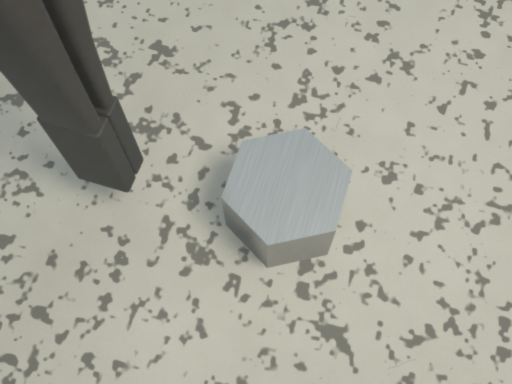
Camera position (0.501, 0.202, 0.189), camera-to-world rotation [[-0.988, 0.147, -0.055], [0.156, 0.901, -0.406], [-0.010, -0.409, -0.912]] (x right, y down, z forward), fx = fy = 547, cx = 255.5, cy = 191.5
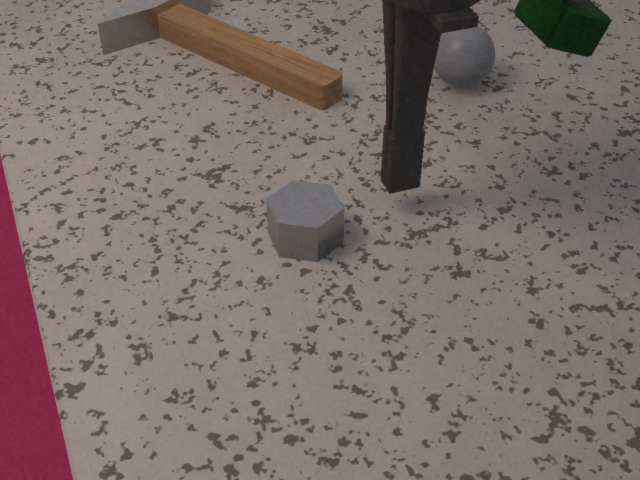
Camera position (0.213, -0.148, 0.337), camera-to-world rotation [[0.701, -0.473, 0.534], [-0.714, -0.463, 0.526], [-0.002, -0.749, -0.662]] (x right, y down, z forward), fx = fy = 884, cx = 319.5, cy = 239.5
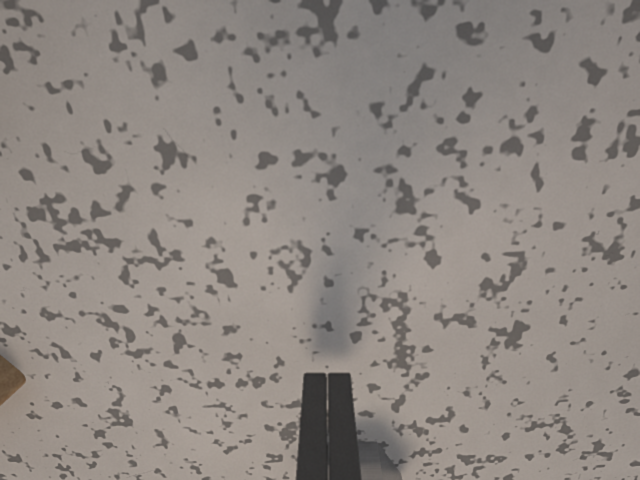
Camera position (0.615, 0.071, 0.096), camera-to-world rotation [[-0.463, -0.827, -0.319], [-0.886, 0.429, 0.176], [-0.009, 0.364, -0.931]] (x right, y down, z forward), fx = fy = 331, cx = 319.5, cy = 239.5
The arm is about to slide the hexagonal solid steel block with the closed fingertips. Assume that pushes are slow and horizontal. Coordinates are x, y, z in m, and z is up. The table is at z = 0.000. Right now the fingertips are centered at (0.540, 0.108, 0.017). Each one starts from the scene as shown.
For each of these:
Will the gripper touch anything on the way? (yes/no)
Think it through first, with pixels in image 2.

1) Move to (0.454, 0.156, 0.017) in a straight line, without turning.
Path of the gripper's tip: (400, 183) to (236, 214)
Height above the table: 0.017 m to 0.017 m
After 0.033 m, a finger hits the hexagonal solid steel block at (331, 197).
Answer: yes

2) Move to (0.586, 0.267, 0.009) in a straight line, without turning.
Path of the gripper's tip: (400, 183) to (273, 68)
Height above the table: 0.017 m to 0.009 m
After 0.109 m, a finger hits the hammer at (321, 85).
Answer: yes
